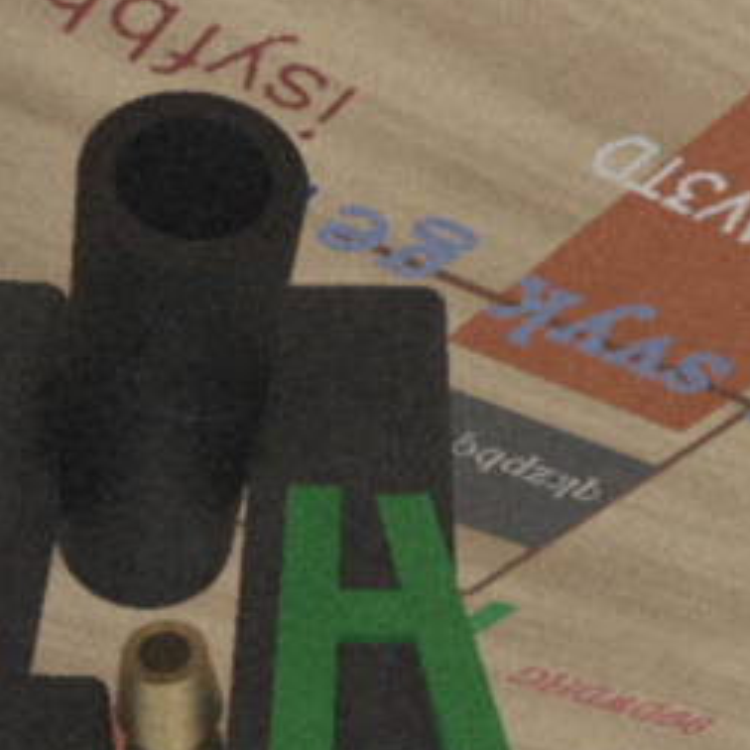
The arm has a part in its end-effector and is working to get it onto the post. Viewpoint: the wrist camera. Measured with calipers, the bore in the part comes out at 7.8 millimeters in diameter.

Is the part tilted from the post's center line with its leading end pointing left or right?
left
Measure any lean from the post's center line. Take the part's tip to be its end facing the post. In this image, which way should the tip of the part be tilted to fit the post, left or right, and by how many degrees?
Right, 6 degrees
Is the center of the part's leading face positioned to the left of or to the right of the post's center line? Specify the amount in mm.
left, 0.5 mm
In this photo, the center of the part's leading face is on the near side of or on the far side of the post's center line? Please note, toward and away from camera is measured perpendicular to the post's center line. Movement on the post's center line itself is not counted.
far side
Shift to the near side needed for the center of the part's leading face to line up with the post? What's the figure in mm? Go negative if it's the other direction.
2.2
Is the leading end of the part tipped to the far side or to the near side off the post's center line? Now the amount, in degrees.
far side, 17 degrees
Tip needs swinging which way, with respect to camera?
Toward the camera.
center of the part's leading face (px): (145, 532)
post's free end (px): (164, 652)
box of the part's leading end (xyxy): [55, 456, 233, 612]
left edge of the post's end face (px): (120, 657)
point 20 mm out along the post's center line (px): (144, 424)
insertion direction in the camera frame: [-0.01, 0.77, 0.64]
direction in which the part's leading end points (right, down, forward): [-0.17, 0.56, 0.81]
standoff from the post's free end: 9.0 mm
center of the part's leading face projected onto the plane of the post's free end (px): (154, 628)
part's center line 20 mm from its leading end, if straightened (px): (121, 281)
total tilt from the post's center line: 18 degrees
